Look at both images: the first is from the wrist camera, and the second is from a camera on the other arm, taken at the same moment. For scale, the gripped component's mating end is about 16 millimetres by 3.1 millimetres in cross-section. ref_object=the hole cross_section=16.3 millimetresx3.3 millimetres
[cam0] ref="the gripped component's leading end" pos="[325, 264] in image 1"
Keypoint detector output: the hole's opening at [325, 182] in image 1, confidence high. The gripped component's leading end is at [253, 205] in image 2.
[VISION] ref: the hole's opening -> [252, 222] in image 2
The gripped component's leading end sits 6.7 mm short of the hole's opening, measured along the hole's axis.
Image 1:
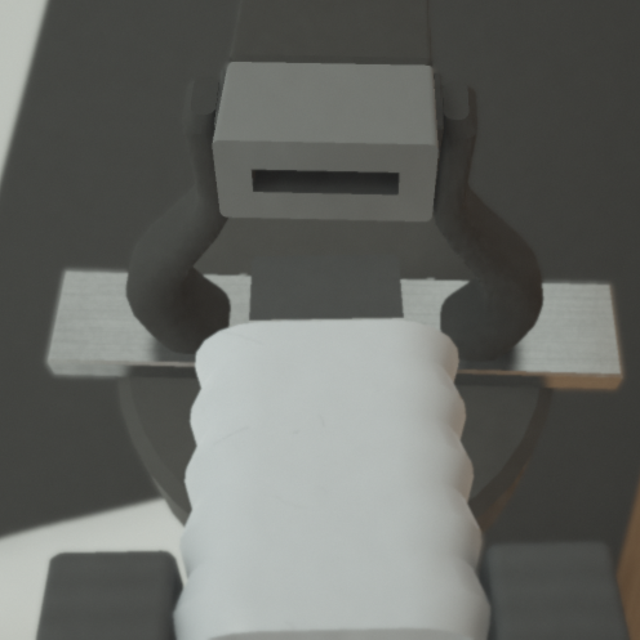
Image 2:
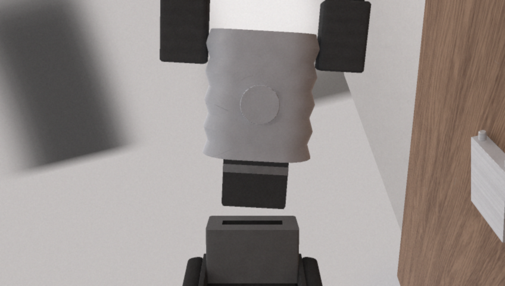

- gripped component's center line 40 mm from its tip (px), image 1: [332, 627]
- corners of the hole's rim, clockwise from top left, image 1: [251, 169], [399, 172], [398, 195], [253, 191]
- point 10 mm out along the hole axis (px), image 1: [321, 246]
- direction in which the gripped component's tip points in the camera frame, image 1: [-0.02, -0.75, 0.66]
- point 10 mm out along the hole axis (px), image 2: [252, 186]
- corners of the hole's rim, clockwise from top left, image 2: [222, 220], [282, 220], [283, 224], [221, 224]
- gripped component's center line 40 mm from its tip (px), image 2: [262, 43]
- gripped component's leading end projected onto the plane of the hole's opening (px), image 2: [253, 230]
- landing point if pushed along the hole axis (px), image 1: [327, 222]

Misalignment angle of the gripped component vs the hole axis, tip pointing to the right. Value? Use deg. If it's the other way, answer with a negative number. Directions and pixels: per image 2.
-3

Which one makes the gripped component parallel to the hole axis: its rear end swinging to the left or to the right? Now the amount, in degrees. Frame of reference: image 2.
left, 3°

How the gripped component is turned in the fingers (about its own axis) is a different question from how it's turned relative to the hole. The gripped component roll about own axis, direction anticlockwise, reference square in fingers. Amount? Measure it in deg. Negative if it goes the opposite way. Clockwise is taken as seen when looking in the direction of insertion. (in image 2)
0

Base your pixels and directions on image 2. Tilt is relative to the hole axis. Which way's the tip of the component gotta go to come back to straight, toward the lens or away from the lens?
Toward

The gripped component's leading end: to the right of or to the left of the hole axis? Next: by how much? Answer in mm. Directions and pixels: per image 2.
right, 0.2 mm

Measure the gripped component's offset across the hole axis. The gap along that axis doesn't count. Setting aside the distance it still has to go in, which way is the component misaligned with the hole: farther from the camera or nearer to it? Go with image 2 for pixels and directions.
Nearer

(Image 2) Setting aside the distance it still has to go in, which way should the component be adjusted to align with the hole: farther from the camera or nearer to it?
Farther
